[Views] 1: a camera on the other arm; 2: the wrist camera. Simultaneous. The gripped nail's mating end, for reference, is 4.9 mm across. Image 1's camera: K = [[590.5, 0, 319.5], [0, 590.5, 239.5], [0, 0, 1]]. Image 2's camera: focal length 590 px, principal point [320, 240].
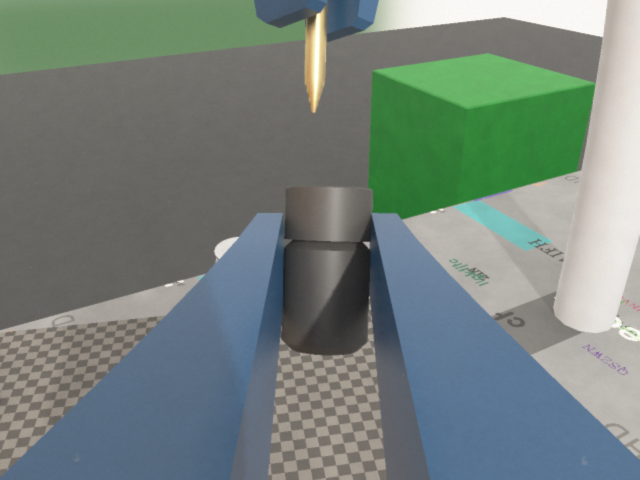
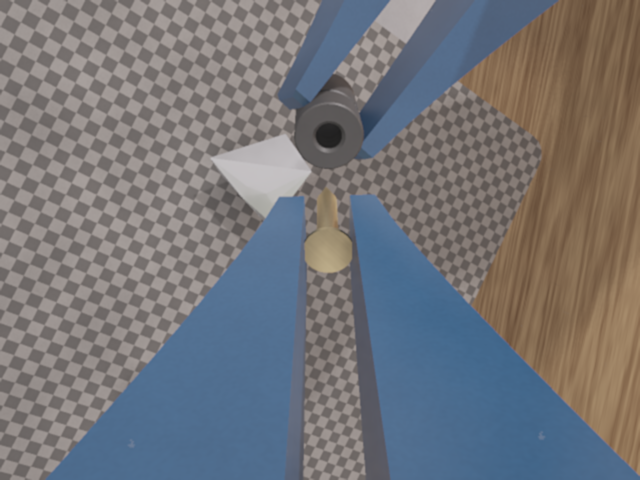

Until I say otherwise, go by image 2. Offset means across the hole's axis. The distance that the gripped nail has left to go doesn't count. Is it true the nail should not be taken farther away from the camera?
Yes
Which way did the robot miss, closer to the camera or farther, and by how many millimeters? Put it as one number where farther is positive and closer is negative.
+7 mm
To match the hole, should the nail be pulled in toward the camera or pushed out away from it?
Pulled in
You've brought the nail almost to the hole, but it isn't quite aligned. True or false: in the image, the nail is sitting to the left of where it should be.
True
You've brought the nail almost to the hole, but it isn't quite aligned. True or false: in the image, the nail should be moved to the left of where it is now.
False
